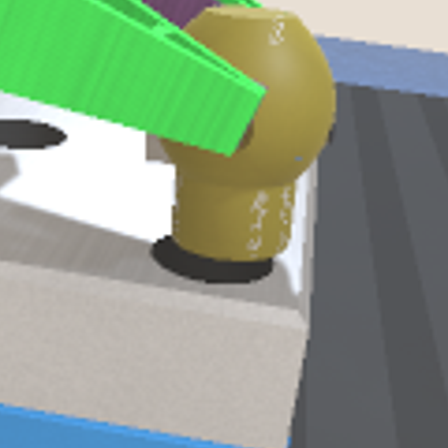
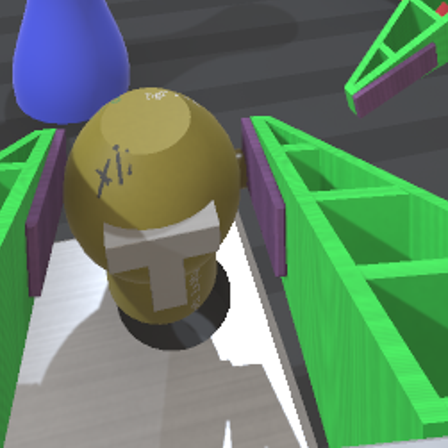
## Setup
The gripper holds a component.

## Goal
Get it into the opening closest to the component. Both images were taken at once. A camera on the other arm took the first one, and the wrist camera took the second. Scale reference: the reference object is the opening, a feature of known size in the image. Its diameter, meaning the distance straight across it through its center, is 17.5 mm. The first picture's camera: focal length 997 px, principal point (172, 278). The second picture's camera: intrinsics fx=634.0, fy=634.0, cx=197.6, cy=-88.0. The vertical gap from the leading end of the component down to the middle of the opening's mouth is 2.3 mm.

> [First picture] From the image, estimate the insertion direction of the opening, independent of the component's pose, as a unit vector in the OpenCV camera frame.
[-0.11, 0.90, 0.43]
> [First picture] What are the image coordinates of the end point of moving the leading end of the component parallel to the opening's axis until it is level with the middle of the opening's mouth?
(227, 255)
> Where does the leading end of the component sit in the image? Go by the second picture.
(162, 271)
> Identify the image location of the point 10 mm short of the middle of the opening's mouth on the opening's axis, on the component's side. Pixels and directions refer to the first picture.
(221, 190)
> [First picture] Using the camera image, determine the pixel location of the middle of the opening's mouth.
(212, 256)
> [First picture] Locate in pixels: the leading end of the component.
(229, 240)
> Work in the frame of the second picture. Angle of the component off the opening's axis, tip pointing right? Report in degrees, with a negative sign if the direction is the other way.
+3
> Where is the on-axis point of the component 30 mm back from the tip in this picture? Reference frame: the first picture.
(250, 22)
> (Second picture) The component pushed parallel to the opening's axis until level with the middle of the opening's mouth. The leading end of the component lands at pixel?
(162, 281)
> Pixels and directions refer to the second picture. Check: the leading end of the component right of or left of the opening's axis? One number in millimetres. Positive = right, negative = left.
-2
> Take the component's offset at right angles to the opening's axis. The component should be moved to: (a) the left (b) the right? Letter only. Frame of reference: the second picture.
b
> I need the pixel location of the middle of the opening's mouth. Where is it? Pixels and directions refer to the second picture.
(174, 291)
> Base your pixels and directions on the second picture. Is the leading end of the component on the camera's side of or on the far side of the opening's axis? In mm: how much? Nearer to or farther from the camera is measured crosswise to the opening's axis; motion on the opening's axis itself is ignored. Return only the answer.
far side, 2 mm
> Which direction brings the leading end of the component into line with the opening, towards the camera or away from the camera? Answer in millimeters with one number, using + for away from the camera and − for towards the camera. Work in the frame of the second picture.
-2
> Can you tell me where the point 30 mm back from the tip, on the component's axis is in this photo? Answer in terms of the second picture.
(146, 126)
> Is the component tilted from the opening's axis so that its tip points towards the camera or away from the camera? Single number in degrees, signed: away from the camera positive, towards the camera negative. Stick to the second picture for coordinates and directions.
+3
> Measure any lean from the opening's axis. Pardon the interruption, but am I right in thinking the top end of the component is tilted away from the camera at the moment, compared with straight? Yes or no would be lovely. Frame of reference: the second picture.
No
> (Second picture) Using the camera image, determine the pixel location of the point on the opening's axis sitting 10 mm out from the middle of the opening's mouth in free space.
(173, 245)
